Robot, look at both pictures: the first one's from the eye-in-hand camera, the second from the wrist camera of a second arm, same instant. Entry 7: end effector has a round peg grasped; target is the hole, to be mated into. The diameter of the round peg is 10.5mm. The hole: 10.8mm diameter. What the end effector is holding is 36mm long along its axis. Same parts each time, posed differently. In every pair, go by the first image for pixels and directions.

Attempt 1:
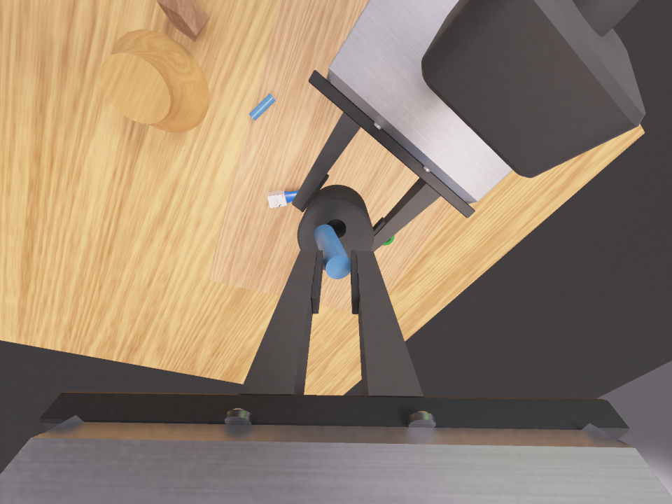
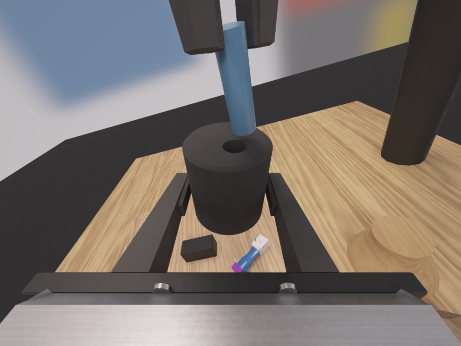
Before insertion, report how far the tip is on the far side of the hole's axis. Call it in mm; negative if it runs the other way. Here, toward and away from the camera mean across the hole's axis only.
1
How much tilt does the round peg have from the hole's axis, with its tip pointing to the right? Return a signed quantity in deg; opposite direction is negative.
-13
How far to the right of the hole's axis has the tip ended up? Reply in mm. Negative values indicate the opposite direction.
-6
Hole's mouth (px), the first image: (336, 228)
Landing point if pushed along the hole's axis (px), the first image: (325, 230)

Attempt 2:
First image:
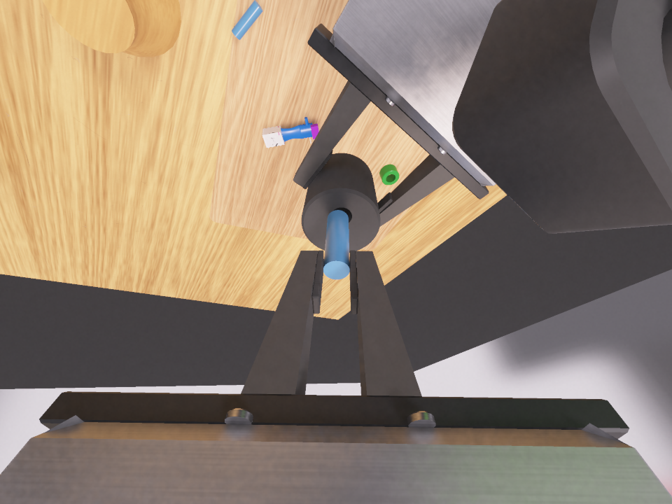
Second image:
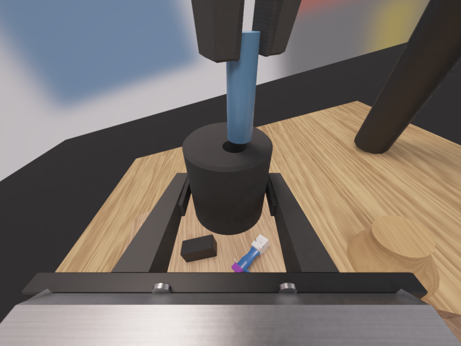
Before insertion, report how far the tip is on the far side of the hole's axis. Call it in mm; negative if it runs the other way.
-1
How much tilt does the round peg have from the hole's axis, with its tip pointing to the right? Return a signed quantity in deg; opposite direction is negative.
0
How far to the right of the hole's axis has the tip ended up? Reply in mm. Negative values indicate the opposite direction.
-2
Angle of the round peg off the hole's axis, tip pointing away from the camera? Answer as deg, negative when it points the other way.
0
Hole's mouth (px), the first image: (341, 216)
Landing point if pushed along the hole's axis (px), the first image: (338, 214)

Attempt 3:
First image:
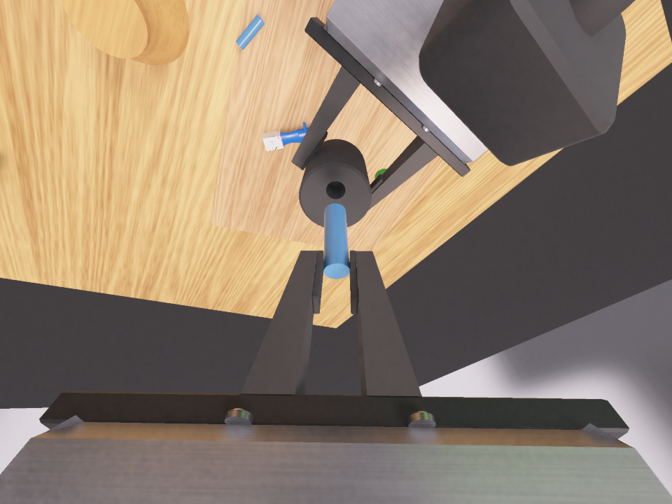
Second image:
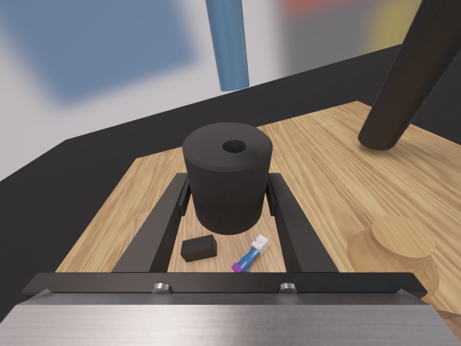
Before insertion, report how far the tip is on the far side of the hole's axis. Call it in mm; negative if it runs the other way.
0
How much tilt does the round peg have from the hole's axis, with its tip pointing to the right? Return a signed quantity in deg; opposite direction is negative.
-2
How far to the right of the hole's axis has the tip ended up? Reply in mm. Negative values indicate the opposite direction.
0
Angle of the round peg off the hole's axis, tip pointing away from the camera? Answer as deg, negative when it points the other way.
-11
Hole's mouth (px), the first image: (335, 190)
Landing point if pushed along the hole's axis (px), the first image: (335, 190)

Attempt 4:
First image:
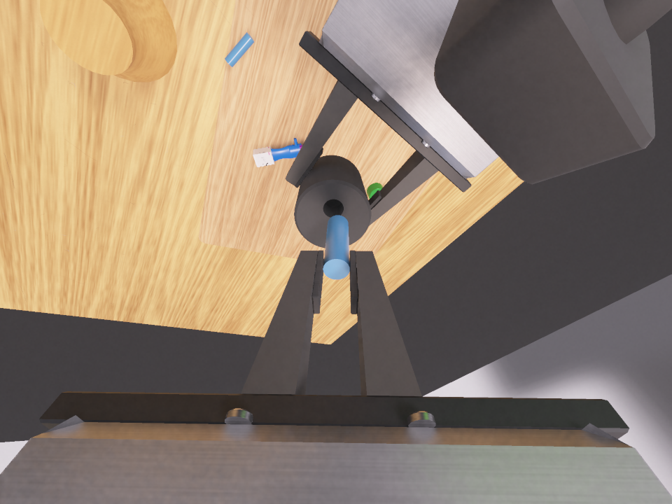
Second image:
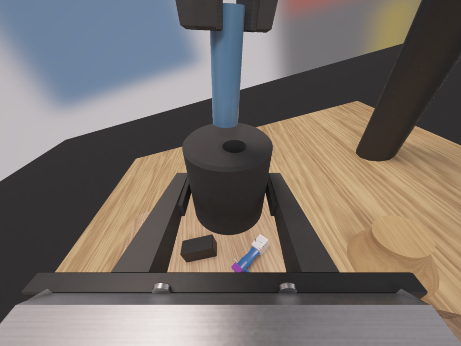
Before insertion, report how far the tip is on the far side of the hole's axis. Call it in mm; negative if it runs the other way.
4
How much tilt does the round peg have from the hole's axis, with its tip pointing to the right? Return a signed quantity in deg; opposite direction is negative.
3
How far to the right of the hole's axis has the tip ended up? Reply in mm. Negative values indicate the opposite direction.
2
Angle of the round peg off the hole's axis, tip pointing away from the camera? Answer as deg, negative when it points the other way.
0
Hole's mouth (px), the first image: (333, 208)
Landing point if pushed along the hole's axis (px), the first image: (337, 215)

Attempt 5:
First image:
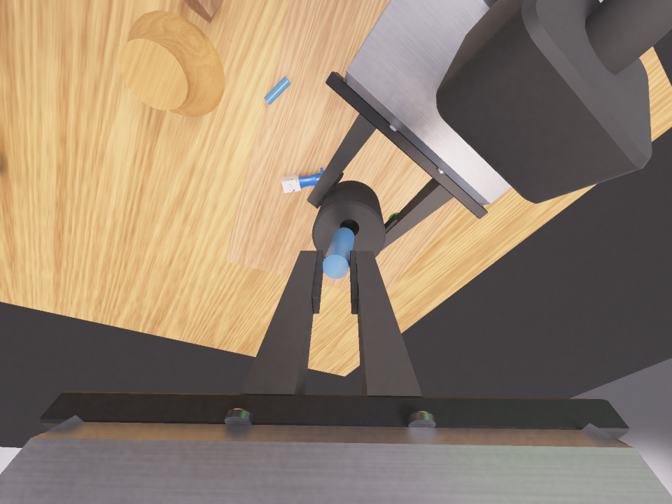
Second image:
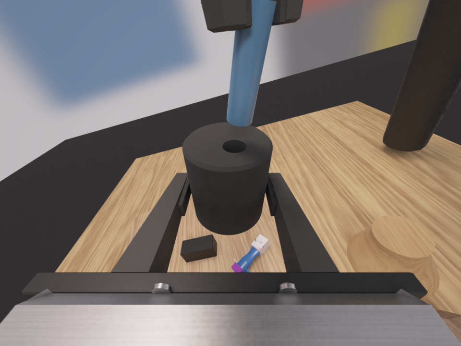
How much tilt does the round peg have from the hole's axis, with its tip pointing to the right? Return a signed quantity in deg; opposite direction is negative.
3
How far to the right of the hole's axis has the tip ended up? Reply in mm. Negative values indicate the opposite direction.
-2
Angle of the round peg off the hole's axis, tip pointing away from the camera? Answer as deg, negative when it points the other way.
6
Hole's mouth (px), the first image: (349, 228)
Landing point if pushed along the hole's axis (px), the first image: (345, 228)

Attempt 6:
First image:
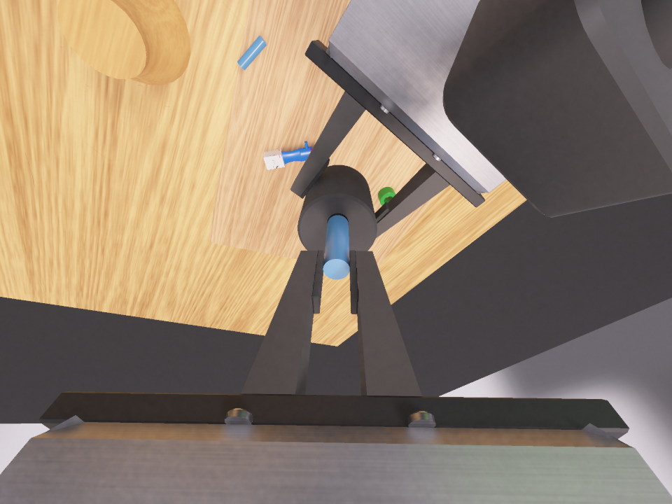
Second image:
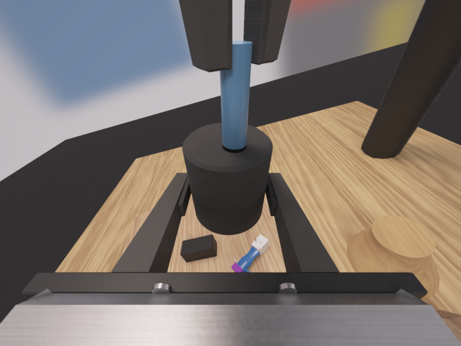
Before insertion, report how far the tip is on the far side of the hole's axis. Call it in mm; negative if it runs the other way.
0
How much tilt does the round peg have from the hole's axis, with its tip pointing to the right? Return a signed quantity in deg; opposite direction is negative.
0
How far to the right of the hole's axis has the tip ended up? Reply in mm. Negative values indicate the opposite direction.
0
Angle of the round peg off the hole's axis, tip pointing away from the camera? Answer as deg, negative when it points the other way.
0
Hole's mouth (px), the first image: (337, 222)
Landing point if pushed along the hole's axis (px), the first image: (337, 222)
